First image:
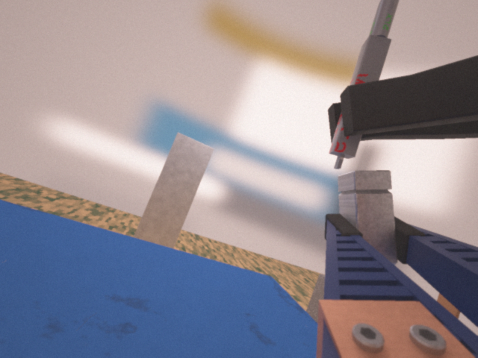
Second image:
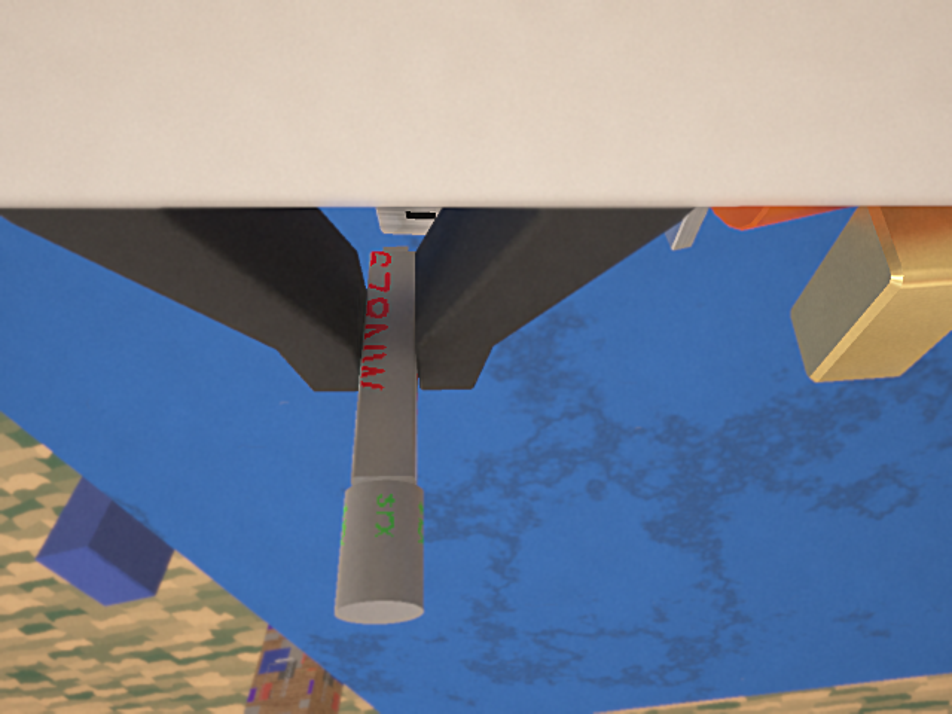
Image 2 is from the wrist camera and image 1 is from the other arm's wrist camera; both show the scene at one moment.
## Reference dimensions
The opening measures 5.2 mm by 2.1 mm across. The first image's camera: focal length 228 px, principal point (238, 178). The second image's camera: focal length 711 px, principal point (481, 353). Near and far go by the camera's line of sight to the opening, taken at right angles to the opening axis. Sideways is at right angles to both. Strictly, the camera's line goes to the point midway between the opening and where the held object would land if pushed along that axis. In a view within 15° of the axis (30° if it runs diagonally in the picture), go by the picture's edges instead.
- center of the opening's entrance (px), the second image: (420, 215)
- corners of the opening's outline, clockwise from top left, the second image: (405, 211), (435, 212), (436, 219), (406, 218)

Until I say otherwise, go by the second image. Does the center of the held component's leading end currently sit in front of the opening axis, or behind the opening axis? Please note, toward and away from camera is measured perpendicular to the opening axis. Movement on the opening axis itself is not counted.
behind

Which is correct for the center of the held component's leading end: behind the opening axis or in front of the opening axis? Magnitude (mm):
8 mm behind
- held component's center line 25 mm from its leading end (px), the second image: (391, 350)

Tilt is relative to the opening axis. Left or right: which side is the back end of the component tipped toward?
Right

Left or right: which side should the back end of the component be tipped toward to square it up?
Left
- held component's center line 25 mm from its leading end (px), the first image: (356, 107)
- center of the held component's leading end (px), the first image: (337, 168)
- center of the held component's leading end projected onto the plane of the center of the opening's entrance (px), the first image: (337, 174)
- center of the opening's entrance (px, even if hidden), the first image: (361, 173)

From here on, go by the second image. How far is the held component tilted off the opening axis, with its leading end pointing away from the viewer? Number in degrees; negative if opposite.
18

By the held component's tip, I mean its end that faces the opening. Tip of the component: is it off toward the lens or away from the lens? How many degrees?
Away from the lens, 18°
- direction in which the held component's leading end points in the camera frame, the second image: [-0.05, -0.73, 0.68]
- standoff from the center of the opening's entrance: 2 mm
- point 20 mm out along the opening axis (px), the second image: (410, 317)
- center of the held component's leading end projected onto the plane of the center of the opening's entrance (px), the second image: (397, 238)
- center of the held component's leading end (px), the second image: (395, 249)
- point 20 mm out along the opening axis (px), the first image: (358, 120)

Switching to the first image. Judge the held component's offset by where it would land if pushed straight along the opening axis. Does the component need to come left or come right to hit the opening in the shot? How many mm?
Right, 8 mm
